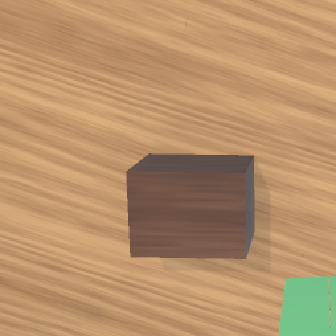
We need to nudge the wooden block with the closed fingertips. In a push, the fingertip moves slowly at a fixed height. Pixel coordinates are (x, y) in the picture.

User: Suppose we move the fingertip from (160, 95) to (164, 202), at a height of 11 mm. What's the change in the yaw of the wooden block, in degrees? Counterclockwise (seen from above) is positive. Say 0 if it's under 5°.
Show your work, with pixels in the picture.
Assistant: In the picture, it goes mostly down.
The center of mass is at (195, 203). Projected to the push's height, it's at (198, 199).
The push's line passes left of the center of mass.
Pushing down, left of the center of mass, turns it counterclockwise.
Answer: 24
